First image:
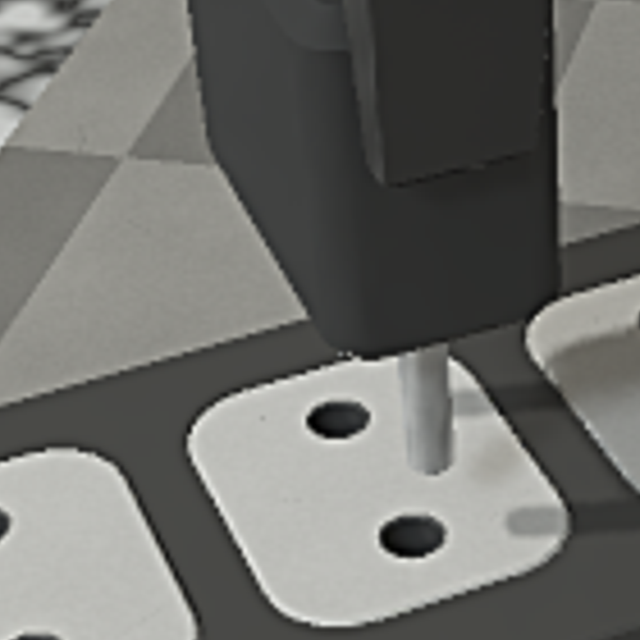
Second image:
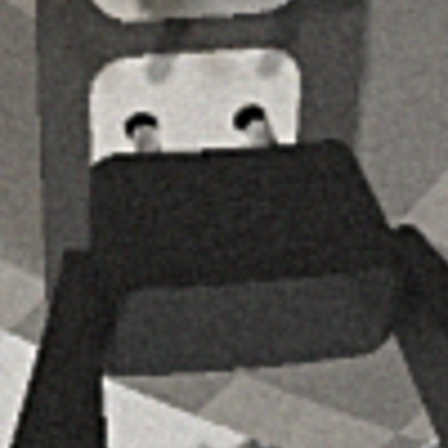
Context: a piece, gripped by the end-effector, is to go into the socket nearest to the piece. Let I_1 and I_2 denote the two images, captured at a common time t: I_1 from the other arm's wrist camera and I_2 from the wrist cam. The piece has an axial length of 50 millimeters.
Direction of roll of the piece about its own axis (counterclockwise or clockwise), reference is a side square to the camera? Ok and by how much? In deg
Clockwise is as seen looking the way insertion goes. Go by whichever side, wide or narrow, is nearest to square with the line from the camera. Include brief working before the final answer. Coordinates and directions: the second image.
Across its tip, its midline runs from (132, 135) to (271, 128)
Square to the camera, that would run from (134, 150) to (270, 113)
So it's rolled about 15° clockwise
So: 15° clockwise

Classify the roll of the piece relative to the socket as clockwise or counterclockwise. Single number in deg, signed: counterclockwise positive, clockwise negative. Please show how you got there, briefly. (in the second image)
Across its tip, its midline runs from (132, 135) to (271, 128)
Matched to the socket, that would run from (132, 137) to (271, 126)
So it's rolled about 2° clockwise
So: -2

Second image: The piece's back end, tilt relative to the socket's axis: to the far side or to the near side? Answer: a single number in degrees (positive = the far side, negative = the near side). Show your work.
If it were straight, the piece would be seen about 33° from end-on
It's seen about 33° from end-on
Its back end leans 33 - 33 = 0°
So: 0

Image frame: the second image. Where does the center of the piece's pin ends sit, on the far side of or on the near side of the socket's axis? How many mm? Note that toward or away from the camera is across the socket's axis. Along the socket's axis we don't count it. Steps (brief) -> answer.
The second image: tip at (202, 132), socket at (196, 123)
The first image: tip at (394, 403), socket at (374, 475)
Let g be the gap along the axis, d the offset away from the second image's camera, and s the offset to the right in the second image
s ≈ 0.6 mm
In the second image it looks 1.9 mm out along the axis: 0.53 g + 0.85 d = 1.9
In the first image it looks 6.4 mm out along the axis: 0.77 g - 0.33 d - 0.55 s = 6.4
Solving: g = 7.7 mm, d = -2.5 mm
So: 2.5 mm to the near side
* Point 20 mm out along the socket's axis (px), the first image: (356, 300)
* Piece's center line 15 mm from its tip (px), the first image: (381, 267)
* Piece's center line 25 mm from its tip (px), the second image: (225, 217)
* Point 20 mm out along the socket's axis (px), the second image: (212, 185)
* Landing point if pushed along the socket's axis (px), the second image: (196, 110)
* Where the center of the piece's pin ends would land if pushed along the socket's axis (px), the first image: (400, 467)

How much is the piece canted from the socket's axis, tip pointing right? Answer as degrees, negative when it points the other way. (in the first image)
0
